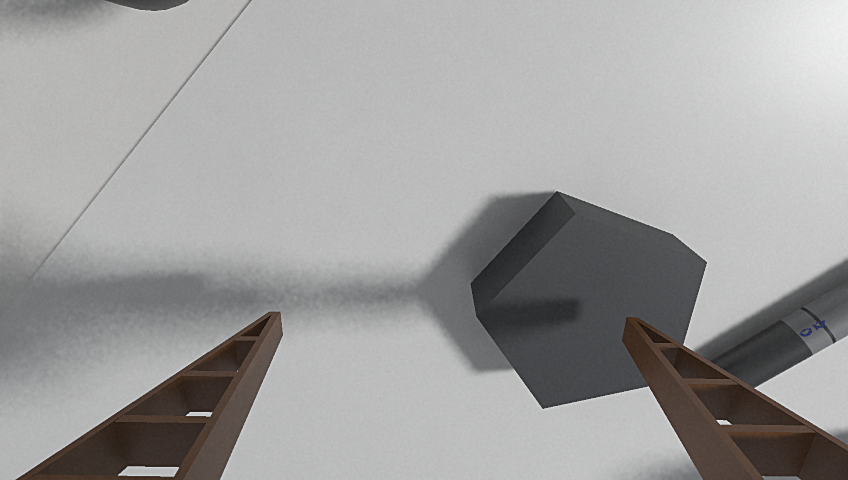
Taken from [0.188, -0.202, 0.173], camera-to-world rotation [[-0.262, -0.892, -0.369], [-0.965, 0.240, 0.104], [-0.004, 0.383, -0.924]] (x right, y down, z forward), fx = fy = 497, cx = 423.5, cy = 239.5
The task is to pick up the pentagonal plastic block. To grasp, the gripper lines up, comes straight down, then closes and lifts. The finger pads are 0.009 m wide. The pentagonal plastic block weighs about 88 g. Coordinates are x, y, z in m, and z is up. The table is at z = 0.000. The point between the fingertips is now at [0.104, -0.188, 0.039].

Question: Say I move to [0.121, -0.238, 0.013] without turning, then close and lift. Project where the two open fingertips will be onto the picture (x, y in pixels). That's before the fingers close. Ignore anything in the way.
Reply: [420, 206] and [737, 211]

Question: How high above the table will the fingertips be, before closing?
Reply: 0.013 m

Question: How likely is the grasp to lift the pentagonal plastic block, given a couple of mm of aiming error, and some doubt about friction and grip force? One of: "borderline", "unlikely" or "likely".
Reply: unlikely
